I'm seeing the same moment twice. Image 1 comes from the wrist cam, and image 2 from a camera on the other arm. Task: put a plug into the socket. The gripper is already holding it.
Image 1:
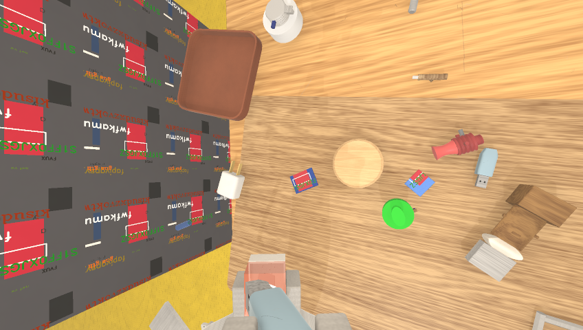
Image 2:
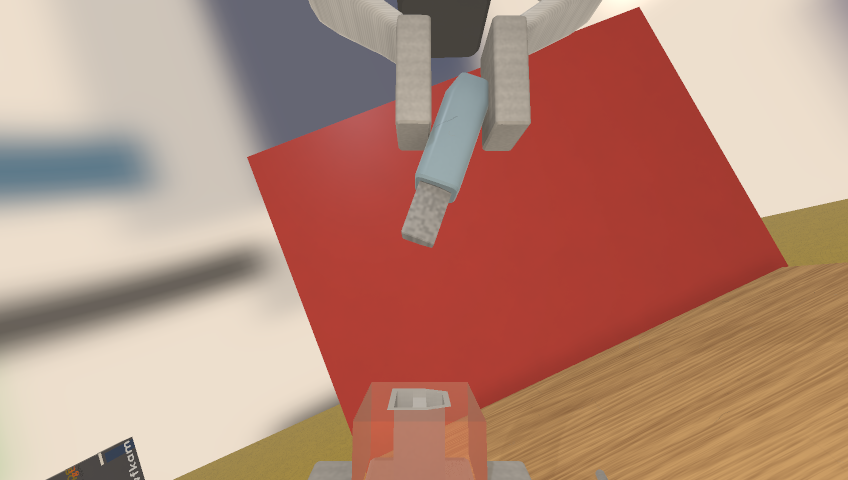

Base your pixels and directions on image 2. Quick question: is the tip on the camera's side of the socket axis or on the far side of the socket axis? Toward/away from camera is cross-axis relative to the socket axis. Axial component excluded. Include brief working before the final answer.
Image 2: tip at (417, 241), socket at (419, 398)
Image 1: tip at (256, 292), socket at (265, 295)
Let g be the gap along the axis, d the offset away from image 2's camera, and s the offset to the right in image 2
s ≈ -0.5 mm
In image 2 it looks 31.3 mm out along the axis: 0.95 g + 0.3 d = 31.3
In image 1 it looks -0.5 mm out along the axis: 0.48 g - 0.87 d - 0.13 s = -0.5
Solving: g = 27.9 mm, d = 16.0 mm
Final answer: Far side

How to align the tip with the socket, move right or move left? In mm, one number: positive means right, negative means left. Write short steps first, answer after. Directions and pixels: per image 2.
Tip at (417, 241), socket at (419, 398)
Gap along the axis ≈ 27.8 mm
Pushed straight in, it lands at (417, 373)
Its miss has a component of 2.5 px left
Scale that way ≈ 5.37 px/mm
Offset = 2.5 / 5.37 = 0.5 mm
Final answer: 0.5

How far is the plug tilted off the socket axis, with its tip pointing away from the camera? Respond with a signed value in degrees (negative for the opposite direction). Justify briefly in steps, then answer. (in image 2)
If it were straight, the plug would be seen about 97° from end-on
It's seen about 98° from end-on
Its rear end leans 98 - 97 = 1° away from the camera, so its tip points towards the camera
Final answer: -1
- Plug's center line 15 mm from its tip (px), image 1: (269, 317)
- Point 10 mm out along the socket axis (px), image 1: (263, 308)
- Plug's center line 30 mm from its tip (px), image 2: (460, 119)
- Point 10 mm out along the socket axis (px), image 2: (419, 335)
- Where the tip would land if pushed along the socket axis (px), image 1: (263, 258)

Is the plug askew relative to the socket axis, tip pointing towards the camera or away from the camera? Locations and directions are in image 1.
Away

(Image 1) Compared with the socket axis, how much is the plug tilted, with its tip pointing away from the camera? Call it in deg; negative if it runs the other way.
5
